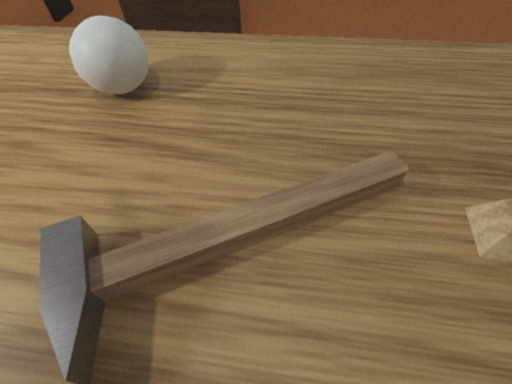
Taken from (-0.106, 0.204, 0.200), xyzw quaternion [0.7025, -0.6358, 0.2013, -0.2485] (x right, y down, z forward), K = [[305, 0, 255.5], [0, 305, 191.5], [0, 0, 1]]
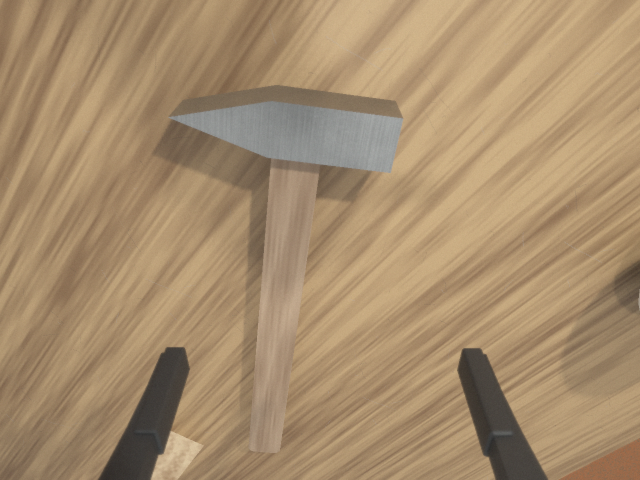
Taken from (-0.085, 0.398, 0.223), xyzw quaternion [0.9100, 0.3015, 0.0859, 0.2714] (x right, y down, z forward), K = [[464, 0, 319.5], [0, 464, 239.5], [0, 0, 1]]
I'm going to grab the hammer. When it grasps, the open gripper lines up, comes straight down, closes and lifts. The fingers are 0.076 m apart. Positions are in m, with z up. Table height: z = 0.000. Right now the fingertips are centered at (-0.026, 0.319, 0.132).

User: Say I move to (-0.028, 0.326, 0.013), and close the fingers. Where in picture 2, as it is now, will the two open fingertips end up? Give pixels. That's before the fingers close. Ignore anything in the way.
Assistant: (250, 162) and (407, 162)

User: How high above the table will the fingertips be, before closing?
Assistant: 0.013 m

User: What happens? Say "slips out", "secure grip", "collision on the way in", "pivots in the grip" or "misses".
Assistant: secure grip

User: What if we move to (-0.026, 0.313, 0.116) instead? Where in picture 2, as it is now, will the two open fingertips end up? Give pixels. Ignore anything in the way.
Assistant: (192, 328) and (433, 329)

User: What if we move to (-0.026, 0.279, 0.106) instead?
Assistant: (154, 365) and (362, 366)
